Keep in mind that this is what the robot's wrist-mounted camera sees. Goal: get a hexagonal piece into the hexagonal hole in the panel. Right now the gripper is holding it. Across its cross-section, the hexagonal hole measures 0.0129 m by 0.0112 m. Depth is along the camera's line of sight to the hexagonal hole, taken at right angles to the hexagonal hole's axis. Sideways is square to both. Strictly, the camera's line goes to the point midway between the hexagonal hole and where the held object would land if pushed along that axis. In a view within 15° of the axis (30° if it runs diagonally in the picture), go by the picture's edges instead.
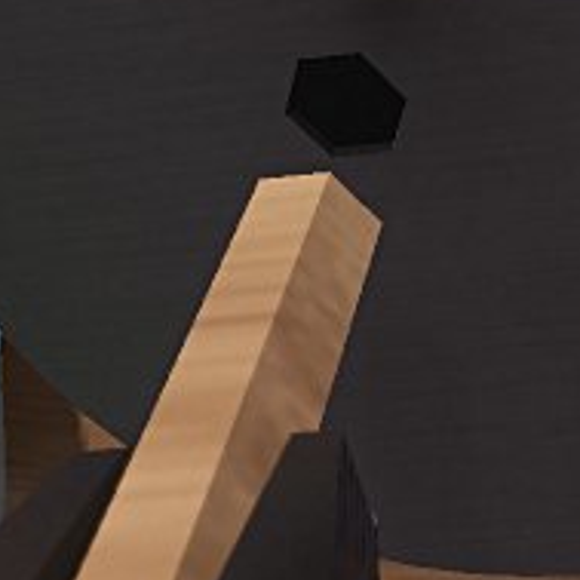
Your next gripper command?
Swing the hexagonal piece's rear end 3.1° away from the viewer, pivoting on its tip. Shift the hexagonal piece 0.6 mm to the left. Then guide it straight in.
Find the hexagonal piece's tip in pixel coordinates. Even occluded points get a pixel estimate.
[315, 226]
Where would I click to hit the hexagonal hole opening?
[345, 106]
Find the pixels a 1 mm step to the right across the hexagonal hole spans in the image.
10.3
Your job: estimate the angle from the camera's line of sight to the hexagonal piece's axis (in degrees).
34.3°
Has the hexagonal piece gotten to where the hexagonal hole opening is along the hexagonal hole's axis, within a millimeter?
No
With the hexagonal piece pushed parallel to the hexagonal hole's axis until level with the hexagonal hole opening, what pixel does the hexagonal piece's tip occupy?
[353, 105]
